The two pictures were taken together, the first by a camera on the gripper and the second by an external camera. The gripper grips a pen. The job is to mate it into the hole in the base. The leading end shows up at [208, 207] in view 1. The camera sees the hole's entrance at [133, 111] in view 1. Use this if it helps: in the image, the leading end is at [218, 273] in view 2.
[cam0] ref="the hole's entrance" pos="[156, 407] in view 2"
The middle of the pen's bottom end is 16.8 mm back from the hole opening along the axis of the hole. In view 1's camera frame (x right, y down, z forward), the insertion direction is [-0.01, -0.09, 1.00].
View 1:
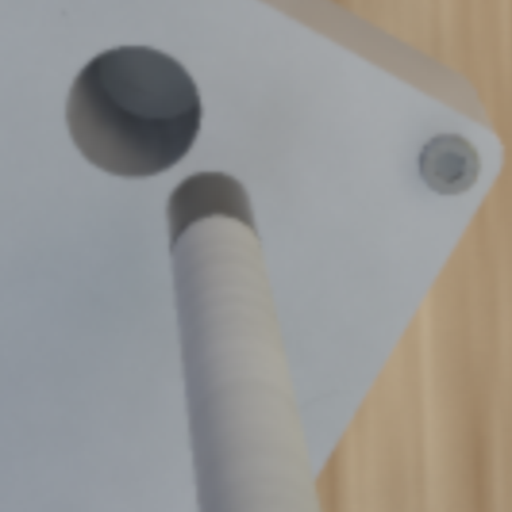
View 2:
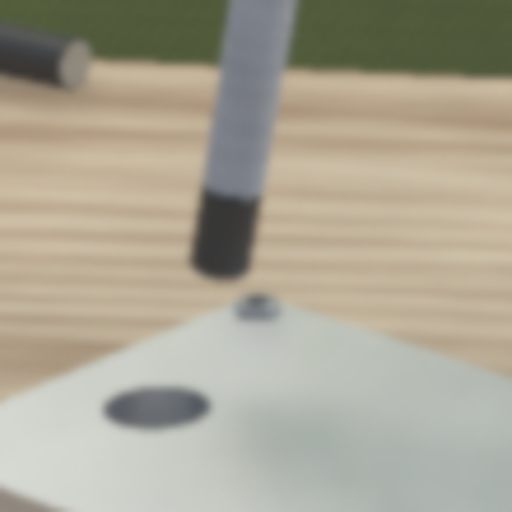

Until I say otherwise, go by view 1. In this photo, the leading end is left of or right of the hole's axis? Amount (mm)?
right, 9.2 mm
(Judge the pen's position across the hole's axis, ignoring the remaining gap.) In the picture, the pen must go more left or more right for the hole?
More left
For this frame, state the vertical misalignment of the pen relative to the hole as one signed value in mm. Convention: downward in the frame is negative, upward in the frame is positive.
-6.7 mm
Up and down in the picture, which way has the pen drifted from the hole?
Down
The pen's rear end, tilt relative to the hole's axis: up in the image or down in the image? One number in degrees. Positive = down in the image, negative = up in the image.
+8
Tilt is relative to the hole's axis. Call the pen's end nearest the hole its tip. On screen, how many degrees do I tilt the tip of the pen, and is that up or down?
8°, down
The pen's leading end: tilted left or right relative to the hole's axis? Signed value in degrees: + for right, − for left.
-7
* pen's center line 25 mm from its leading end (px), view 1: [226, 314]
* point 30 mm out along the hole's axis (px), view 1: [104, 174]
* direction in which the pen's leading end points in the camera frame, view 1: [-0.12, -0.23, 0.97]
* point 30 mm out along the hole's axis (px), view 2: [153, 206]
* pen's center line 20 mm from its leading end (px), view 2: [240, 137]
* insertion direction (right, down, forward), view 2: [-0.02, 0.97, 0.24]
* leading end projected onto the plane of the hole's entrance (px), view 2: [219, 384]
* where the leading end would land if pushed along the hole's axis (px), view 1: [216, 169]
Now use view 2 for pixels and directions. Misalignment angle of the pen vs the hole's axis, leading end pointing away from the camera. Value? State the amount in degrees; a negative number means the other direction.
-4
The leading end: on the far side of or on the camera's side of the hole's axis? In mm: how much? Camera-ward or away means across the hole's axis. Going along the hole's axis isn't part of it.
far side, 7.2 mm
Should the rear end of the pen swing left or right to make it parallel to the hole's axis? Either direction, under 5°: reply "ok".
left
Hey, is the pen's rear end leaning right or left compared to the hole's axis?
right
